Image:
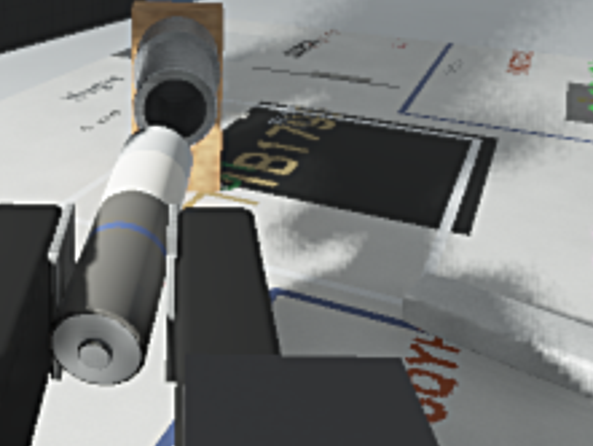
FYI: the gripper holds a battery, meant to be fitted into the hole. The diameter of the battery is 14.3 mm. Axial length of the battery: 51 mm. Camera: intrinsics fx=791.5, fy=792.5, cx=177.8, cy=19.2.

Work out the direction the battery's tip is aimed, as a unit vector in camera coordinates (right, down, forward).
[0.15, -0.39, 0.91]
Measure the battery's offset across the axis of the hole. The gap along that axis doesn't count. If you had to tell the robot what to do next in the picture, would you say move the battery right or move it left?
I'd say move it right.
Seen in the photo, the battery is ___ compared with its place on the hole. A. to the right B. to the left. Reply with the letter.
B
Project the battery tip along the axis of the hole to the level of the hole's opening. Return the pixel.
[161, 113]
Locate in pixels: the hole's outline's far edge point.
[173, 139]
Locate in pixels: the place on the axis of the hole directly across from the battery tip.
[173, 152]
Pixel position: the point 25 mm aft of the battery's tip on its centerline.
[132, 236]
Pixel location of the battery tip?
[157, 156]
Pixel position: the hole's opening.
[175, 109]
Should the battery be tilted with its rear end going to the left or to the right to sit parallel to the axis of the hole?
Right
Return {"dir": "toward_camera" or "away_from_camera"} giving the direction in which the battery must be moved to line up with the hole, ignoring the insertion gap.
{"dir": "toward_camera"}
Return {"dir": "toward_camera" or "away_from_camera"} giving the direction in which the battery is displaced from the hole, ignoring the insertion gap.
{"dir": "away_from_camera"}
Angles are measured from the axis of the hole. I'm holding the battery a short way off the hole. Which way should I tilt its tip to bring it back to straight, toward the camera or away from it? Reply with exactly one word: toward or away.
away
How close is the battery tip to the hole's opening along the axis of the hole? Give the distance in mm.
27.3 mm
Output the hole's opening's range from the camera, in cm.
18.5 cm
